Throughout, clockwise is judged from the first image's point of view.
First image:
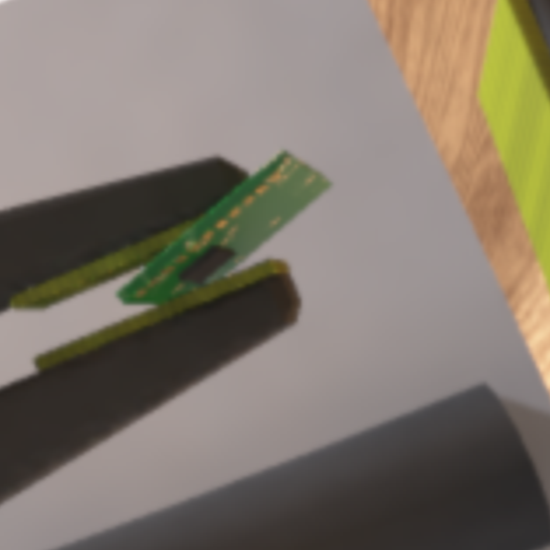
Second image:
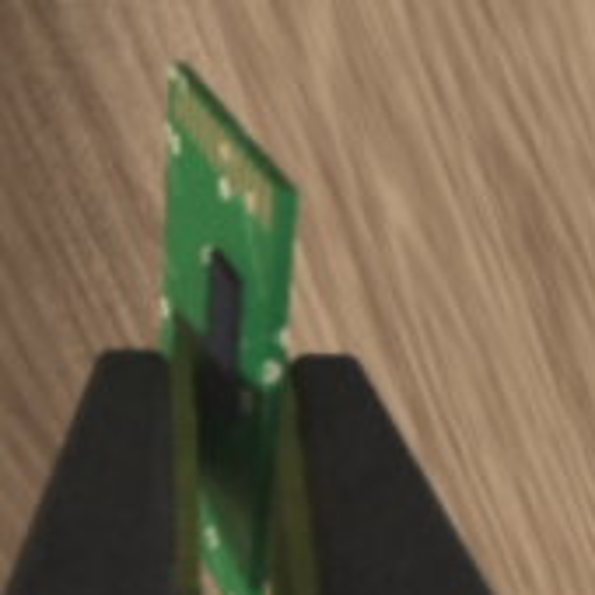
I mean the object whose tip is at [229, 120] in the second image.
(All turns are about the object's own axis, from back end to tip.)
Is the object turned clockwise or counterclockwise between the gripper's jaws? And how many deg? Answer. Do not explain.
counterclockwise, 17.5 degrees

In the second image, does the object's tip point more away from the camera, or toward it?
toward
